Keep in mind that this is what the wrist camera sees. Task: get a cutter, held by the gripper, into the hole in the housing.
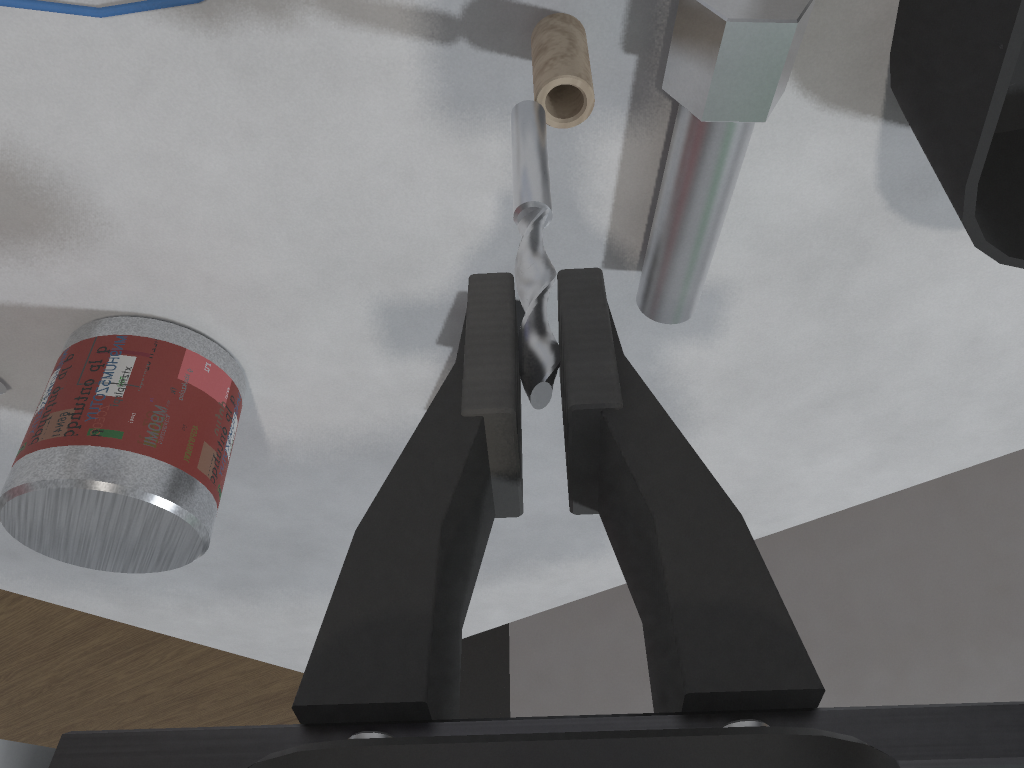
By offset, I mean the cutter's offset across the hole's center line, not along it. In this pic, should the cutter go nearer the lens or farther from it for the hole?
Nearer

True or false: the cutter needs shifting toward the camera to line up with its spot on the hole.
True

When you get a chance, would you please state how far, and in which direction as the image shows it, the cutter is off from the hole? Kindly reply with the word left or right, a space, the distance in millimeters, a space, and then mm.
left 8.6 mm

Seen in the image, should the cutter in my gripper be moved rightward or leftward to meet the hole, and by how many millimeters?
Rightward, 8.6 mm

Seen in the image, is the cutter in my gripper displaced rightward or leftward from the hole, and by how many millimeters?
Leftward, 8.6 mm
